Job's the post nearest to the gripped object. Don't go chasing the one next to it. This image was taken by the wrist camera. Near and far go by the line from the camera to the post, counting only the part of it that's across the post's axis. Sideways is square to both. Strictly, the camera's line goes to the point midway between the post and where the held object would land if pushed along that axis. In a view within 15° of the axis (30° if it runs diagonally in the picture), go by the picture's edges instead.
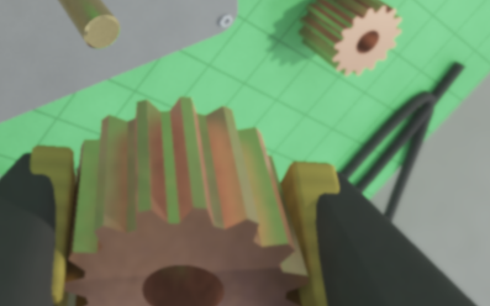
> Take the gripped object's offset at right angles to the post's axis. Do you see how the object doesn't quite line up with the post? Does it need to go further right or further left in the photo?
It needs to go further right.
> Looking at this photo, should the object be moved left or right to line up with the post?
It should be moved right.
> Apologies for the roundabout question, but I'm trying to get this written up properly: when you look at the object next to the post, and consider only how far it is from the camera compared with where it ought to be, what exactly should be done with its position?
Move it closer to the camera
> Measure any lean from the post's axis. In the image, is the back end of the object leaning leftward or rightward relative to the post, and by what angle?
Leftward, 20°
